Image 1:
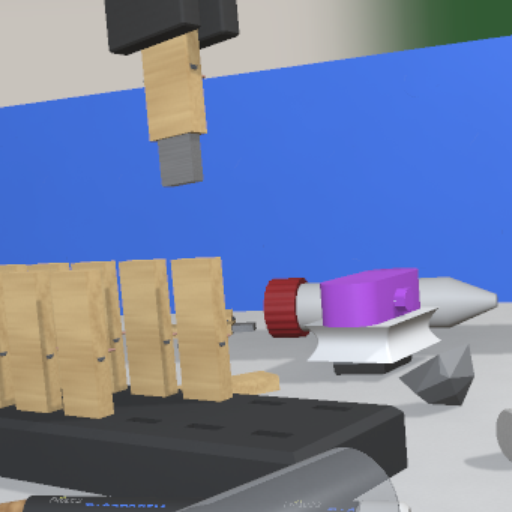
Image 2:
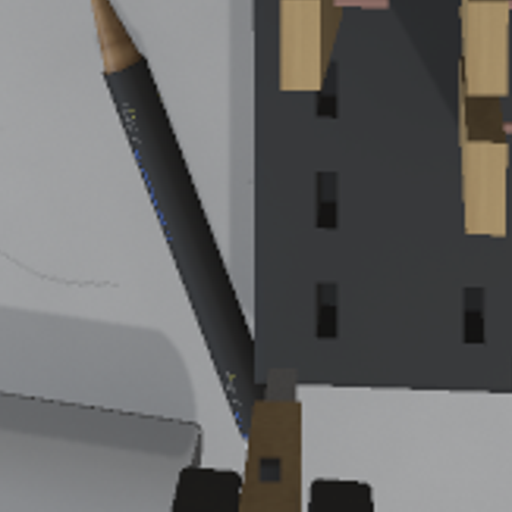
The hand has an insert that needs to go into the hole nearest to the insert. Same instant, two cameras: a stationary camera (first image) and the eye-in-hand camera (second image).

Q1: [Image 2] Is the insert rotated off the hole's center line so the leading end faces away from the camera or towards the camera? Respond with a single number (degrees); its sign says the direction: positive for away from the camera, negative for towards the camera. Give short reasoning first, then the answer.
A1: If it were straight, the insert would be seen about 34° from end-on
It's seen about 29° from end-on
Its back end leans 34 - 29 = 5° towards the camera, so its leading end points away from the camera
Final answer: 5
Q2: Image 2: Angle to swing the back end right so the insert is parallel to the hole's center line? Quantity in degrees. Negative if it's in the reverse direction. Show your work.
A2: Leading end at (283, 405)
10 mm back along its center line: (278, 455)
If it were straight, that would be at (271, 460)
The difference has a component of 5.5 px right
At about 8.96 px/mm, that's 5.5 / 8.96 = 0.6 mm
Its back end leans asin(0.6 / 10) = 3° that way, so its leading end points left
Final answer: -3
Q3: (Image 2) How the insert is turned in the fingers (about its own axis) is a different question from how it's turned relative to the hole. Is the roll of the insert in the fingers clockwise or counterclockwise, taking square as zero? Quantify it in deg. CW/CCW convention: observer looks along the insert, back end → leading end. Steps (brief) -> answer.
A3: Across its leading end, its midline runs from (269, 405) to (296, 405)
Square in the fingers, that would run from (269, 404) to (296, 407)
So it's rolled about 5° counterclockwise
Final answer: Counterclockwise, 5°
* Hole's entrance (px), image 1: (204, 426)
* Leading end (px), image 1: (182, 184)
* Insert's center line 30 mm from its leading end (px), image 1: (170, 52)
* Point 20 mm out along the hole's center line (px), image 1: (196, 342)
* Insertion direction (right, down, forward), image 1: [0.09, 0.99, 0.10]
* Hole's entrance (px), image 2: (326, 200)
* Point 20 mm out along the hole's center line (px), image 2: (314, 258)
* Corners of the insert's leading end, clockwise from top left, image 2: (269, 367), (296, 367), (296, 443), (269, 444)
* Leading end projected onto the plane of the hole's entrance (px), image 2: (326, 200)
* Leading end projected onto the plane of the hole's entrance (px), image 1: (204, 426)
